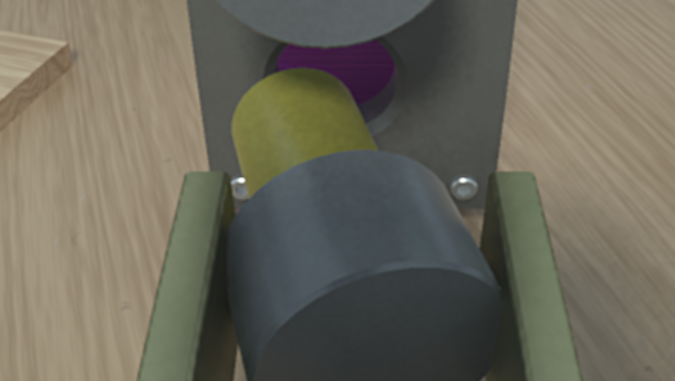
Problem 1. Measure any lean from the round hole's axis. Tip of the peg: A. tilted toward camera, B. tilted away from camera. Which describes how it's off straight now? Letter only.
B
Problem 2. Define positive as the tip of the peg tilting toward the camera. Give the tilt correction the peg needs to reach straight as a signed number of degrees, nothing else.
1.8
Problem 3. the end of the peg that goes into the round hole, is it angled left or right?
left
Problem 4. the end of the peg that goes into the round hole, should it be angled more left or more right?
right
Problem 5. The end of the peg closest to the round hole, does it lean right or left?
It leans left.
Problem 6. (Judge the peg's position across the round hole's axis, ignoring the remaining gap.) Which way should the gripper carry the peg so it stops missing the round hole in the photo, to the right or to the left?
It should carry it to the right.
